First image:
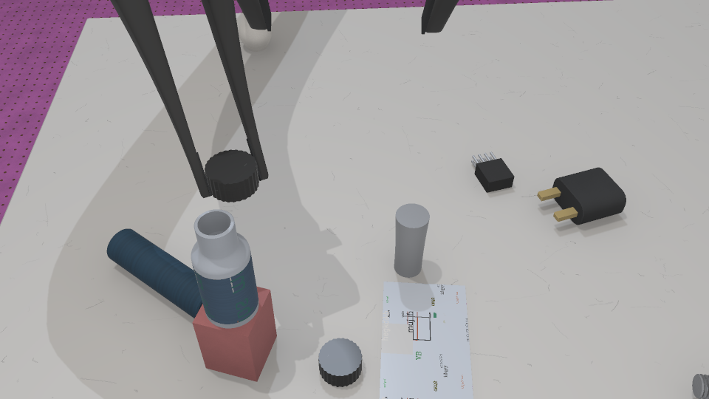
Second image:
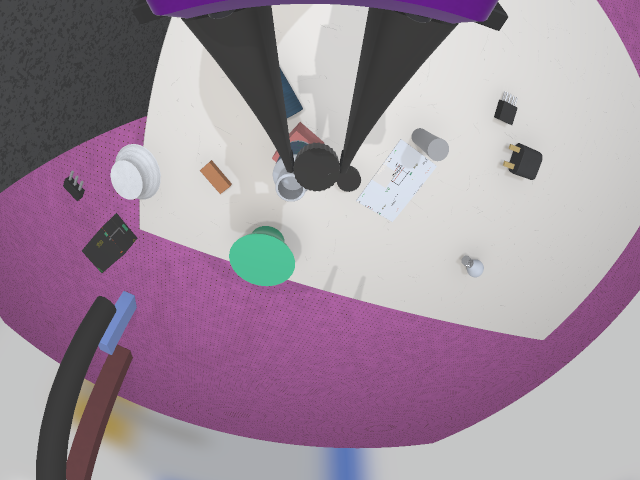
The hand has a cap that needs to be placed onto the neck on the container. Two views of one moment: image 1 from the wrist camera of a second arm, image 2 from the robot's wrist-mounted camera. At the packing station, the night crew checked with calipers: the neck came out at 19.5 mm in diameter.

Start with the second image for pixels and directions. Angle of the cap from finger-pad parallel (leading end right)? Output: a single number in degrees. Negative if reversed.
0
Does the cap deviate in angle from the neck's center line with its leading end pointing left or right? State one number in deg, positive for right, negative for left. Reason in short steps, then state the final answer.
Leading end at (316, 163)
10 mm back along its center line: (316, 168)
If it were straight, that would be at (316, 169)
The difference has a component of 0.0 px right
At about 1.81 px/mm, that's 0.0 / 1.81 = 0.0 mm
Its back end leans asin(0.0 / 10) = 0° that way
Answer: 0
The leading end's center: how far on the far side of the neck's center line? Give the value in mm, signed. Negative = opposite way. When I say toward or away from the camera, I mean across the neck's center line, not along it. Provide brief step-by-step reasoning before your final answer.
The second image: leading end at (316, 163), neck at (290, 188)
The first image: leading end at (233, 184), neck at (214, 223)
Let g be the gap along the axis, d the offset away from the second image's camera, and s the offset to the right in the second image
s ≈ 13.6 mm
In the second image it looks -17.9 mm out along the axis: 0.41 g + 0.91 d - 0.09 s = -17.9
In the first image it looks 17.0 mm out along the axis: 0.7 g - 0.72 d = 17.0
Solving: g = 3.7 mm, d = -20.0 mm
Answer: -20.0
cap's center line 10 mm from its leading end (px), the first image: (231, 169)
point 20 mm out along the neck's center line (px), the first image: (207, 193)
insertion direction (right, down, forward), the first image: [0.00, 0.71, 0.71]
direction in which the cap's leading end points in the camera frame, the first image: [-0.01, 0.71, 0.70]
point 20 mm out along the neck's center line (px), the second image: (287, 202)
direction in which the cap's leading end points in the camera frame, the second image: [-0.01, -0.57, 0.82]
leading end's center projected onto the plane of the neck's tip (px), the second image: (316, 161)
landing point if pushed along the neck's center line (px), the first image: (234, 189)
